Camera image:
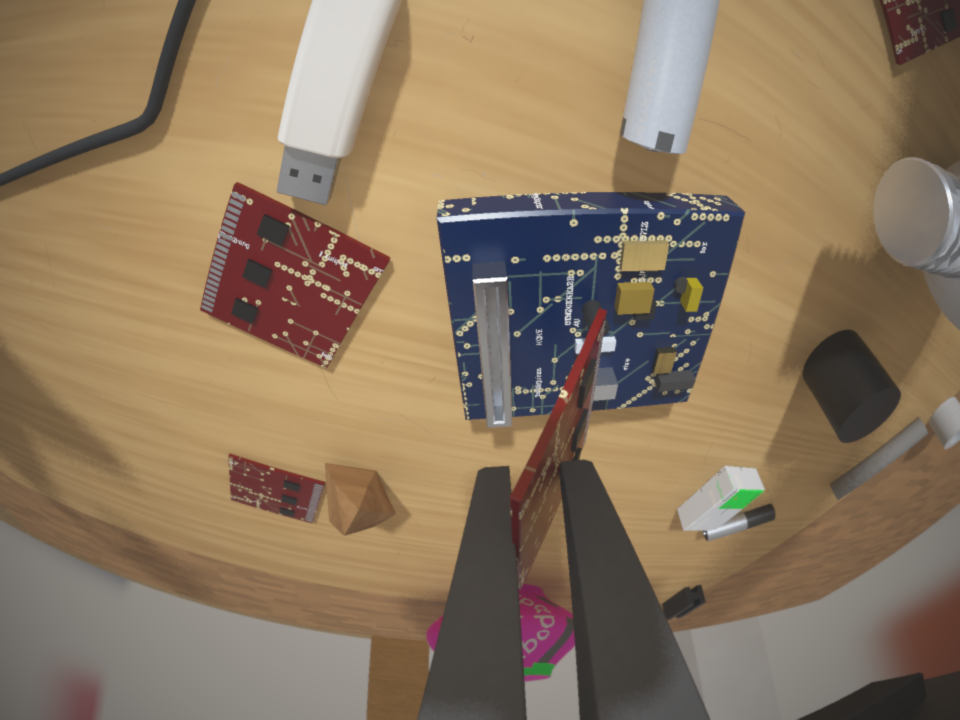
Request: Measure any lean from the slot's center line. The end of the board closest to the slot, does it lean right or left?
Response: It leans right.

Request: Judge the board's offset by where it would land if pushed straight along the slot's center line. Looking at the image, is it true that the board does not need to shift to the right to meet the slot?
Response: Yes

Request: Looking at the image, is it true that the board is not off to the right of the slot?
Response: No

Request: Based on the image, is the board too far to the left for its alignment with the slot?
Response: No
